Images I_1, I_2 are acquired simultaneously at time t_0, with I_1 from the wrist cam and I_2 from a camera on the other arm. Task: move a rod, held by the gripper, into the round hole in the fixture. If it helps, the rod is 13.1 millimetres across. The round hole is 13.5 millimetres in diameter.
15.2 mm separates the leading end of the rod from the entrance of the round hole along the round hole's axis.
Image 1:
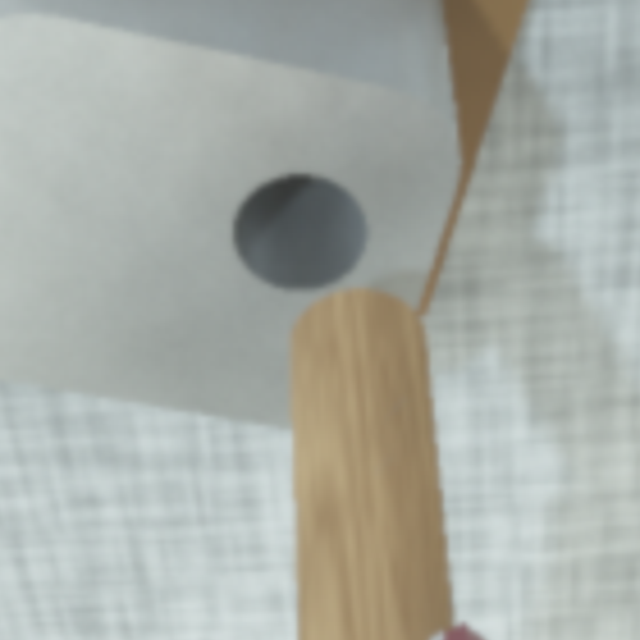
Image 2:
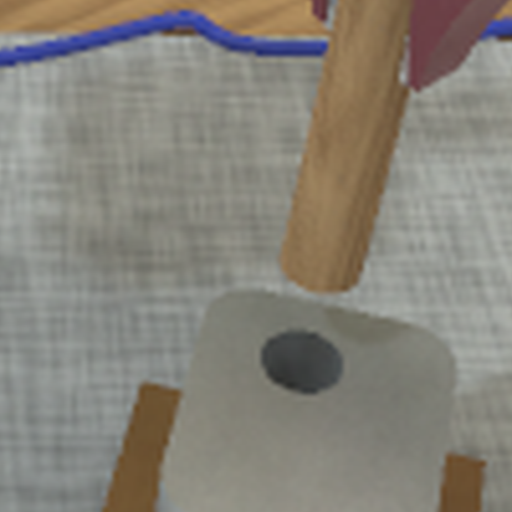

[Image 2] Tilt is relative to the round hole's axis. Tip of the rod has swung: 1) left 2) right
1

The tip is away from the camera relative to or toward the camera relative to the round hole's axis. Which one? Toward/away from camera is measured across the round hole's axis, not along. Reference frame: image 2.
away

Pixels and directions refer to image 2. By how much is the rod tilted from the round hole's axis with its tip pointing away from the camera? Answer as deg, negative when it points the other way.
-1
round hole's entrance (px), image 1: [300, 234]
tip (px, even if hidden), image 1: [357, 334]
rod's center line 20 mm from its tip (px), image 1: [366, 477]
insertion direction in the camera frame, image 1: [-0.03, -0.76, 0.65]
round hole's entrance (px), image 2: [302, 361]
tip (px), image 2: [318, 272]
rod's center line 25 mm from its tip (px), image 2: [347, 155]
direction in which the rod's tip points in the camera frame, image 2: [-0.10, 0.77, 0.64]
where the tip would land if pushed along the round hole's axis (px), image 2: [305, 337]
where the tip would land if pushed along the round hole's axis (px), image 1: [352, 241]

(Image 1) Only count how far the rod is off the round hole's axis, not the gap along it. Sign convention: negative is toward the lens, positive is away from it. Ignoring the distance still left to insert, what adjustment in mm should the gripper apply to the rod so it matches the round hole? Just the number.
-1.1

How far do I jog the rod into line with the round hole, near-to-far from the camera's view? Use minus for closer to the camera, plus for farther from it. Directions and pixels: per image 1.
-1.1 mm
